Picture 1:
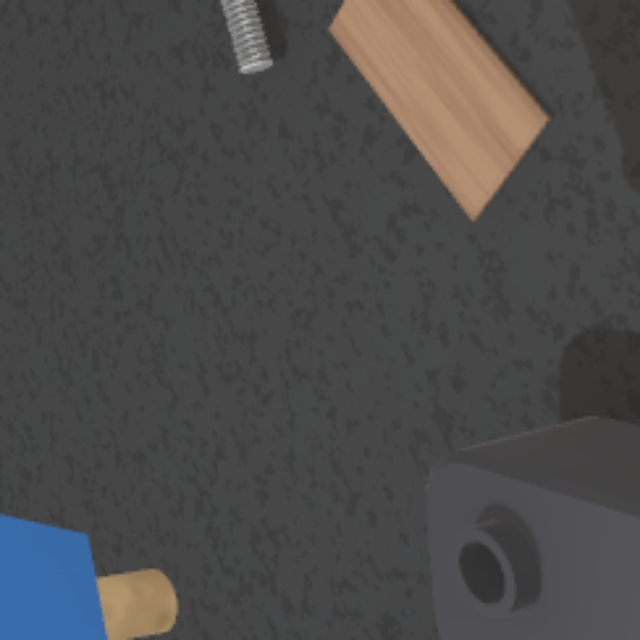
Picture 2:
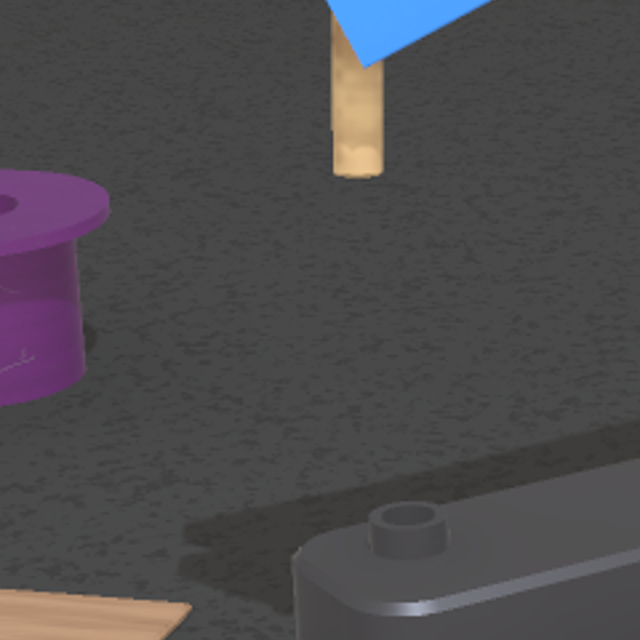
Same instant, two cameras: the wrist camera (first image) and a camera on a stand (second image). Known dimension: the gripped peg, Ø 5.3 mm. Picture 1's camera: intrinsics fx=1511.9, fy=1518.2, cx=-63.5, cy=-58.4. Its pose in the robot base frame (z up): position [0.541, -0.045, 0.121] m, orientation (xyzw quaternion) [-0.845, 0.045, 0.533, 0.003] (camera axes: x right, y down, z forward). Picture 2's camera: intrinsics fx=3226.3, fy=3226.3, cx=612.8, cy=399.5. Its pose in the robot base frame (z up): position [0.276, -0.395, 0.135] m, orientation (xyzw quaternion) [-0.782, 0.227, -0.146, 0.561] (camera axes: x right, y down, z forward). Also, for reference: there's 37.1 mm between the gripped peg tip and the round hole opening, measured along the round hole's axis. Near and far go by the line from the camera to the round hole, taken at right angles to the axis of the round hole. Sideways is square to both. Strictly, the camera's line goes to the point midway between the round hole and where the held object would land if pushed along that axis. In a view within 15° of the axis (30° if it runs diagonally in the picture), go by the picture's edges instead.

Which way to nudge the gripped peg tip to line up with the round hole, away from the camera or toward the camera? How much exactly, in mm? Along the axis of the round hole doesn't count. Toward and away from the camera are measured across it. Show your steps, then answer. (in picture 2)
Picture 2: tip at [358, 174], round hole at [408, 515]
Picture 1: tip at [160, 599], round hole at [481, 572]
Let g be the gap along the axis, d the offset away from picture 2's camera, and s the offset to the right in picture 2
s ≈ -3.5 mm
In picture 2 it looks 36.1 mm out along the axis: 0.93 g + 0.36 d = 36.1
In picture 1 it looks 27.4 mm out along the axis: 0.76 g - 0.52 d - 0.39 s = 27.4
Solving: g = 37.2 mm, d = 4.3 mm
Answer: 4.3 mm toward

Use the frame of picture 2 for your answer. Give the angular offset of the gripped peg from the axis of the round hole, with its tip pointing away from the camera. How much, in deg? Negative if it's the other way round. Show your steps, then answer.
If it were straight, the gripped peg would be seen about 75° from end-on
It's seen about 84° from end-on
Its back end leans 84 - 75 = 9° away from the camera, so its tip points toward the camera
Answer: -9

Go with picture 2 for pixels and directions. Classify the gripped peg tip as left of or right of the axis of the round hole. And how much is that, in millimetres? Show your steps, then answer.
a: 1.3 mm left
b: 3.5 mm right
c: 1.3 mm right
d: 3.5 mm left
Tip at [358, 174], round hole at [408, 515]
Gap along the axis ≈ 37.1 mm
Pushed straight in, it lands at [375, 502]
Its miss has a component of 32.0 px left
Scale that way ≈ 9.22 px/mm
Offset = 32.0 / 9.22 = 3.5 mm
Answer: d
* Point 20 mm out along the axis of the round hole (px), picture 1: [323, 620]
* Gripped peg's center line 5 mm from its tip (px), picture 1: [116, 607]
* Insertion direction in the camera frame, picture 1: [0.90, -0.04, 0.43]
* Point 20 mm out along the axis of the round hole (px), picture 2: [399, 339]
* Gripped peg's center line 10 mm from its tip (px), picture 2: [357, 79]
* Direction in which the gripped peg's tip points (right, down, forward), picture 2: [-0.01, 0.99, 0.17]
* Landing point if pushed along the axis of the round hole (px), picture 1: [468, 514]

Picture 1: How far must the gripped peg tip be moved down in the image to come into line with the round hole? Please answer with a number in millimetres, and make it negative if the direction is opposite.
5.4

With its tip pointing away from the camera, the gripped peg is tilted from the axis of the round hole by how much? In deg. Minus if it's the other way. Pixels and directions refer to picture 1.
9

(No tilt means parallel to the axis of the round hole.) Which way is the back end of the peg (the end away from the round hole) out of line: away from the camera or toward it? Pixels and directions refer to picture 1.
Toward it
